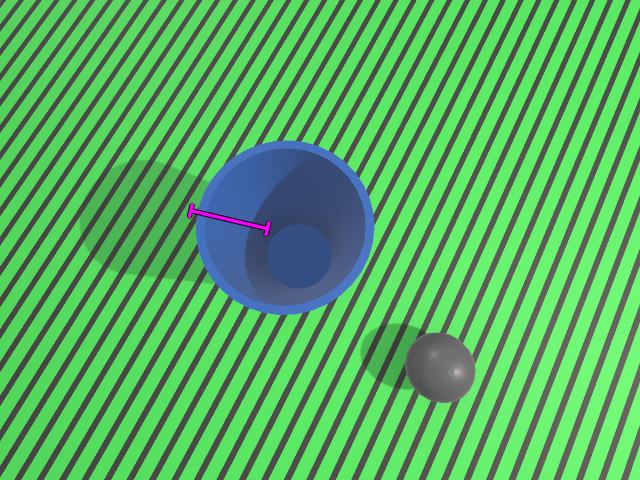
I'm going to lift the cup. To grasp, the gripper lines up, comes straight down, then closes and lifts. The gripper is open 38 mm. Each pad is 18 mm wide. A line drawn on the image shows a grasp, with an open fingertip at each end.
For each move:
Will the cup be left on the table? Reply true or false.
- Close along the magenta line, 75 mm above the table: false
